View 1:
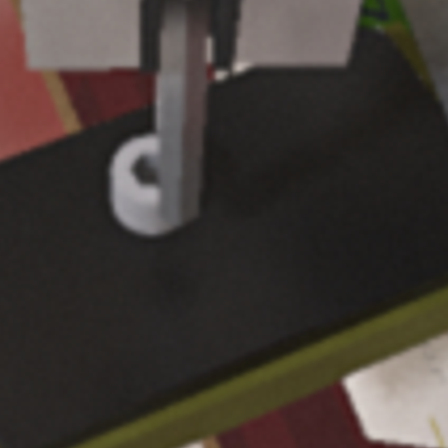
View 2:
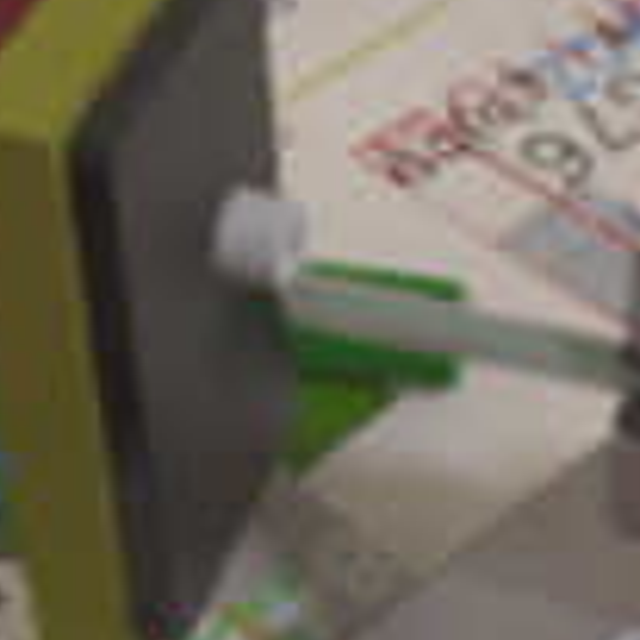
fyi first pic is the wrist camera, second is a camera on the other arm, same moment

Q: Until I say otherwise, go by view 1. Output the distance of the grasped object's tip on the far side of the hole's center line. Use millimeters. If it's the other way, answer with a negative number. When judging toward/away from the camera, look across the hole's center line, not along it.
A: -8.6
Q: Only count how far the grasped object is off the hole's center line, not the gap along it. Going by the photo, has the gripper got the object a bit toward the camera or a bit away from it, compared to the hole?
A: A bit toward the camera, 8.6 mm.
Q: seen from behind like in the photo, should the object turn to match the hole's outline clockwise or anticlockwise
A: anticlockwise
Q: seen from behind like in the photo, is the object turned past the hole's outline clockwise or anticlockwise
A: clockwise
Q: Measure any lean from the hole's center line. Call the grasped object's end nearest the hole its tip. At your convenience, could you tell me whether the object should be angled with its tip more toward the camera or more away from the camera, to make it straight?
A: Toward
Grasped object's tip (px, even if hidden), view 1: (177, 207)
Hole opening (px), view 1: (153, 169)
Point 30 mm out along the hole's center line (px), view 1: (157, 49)
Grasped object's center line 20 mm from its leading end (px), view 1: (180, 138)
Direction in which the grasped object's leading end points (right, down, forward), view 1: [0.04, 0.51, 0.86]
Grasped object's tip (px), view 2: (288, 294)
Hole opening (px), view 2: (293, 246)
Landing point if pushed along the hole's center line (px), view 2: (268, 289)
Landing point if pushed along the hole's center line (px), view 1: (177, 218)
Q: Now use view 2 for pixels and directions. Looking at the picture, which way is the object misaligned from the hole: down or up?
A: Down
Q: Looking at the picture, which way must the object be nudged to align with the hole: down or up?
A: Up
